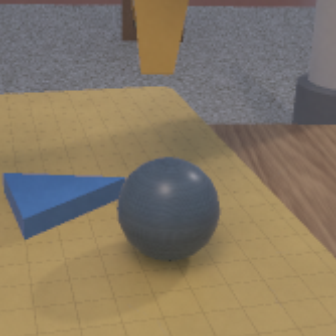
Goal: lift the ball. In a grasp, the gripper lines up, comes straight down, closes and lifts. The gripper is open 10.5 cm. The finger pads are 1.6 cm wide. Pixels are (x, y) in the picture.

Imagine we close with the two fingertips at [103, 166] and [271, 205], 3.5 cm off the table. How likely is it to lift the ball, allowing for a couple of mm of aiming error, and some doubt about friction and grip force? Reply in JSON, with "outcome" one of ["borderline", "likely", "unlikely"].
{"outcome": "borderline"}
